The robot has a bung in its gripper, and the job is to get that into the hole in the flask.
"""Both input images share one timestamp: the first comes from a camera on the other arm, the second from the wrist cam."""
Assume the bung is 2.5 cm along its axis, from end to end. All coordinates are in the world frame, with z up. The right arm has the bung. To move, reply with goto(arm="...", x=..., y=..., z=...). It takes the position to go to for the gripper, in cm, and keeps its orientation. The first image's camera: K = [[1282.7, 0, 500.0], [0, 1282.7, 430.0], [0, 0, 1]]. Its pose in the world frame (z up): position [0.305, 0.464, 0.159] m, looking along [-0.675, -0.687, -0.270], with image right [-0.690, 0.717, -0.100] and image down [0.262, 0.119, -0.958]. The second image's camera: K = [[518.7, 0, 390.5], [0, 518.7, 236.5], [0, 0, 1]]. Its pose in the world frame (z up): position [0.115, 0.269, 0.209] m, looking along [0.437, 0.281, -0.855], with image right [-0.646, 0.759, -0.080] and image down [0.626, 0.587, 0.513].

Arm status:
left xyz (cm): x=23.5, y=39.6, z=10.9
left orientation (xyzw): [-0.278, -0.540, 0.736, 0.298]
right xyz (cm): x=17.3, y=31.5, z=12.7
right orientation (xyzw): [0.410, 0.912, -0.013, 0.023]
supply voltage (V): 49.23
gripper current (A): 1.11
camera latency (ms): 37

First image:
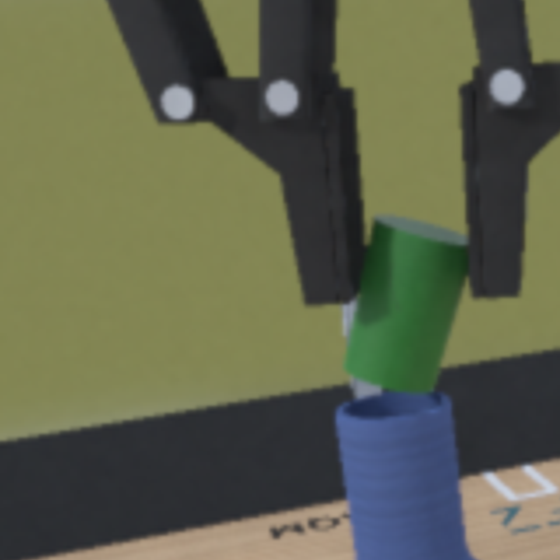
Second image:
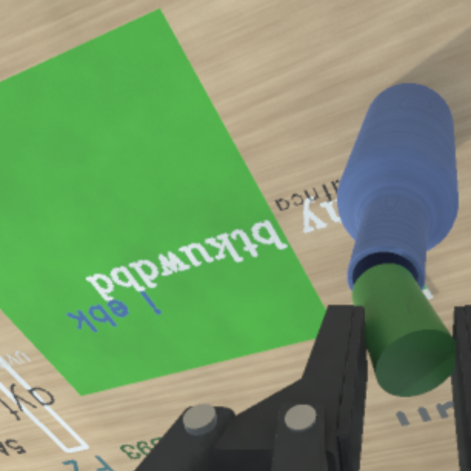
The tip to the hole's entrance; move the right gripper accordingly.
goto(arm="right", x=17.3, y=31.5, z=12.2)
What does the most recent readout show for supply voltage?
49.23 V
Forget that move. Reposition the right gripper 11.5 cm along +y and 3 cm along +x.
goto(arm="right", x=20.3, y=43.0, z=12.7)
